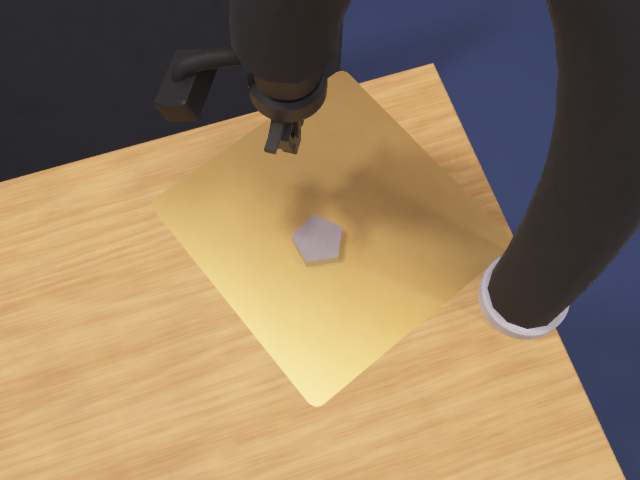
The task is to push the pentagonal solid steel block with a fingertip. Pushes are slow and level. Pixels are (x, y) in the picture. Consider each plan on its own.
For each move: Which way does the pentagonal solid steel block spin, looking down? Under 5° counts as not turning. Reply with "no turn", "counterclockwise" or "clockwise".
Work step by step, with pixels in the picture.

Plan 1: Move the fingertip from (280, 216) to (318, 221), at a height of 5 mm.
Center of mass: (318, 241)
Looking along the push, its line passes 24 mm left of the center of mass.
Pushing on the left turns it clockwise.
Answer: clockwise

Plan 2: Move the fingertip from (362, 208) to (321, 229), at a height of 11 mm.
Center of mass: (318, 241)
Looking along the push, its line passes 10 mm right of the center of mass.
Pushing on the right turns it counterclockwise.
Answer: counterclockwise

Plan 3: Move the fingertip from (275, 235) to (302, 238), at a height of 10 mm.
Center of mass: (318, 241)
The line of the push goes through the center of mass.
That leaves almost no lever to turn it.
Answer: no turn
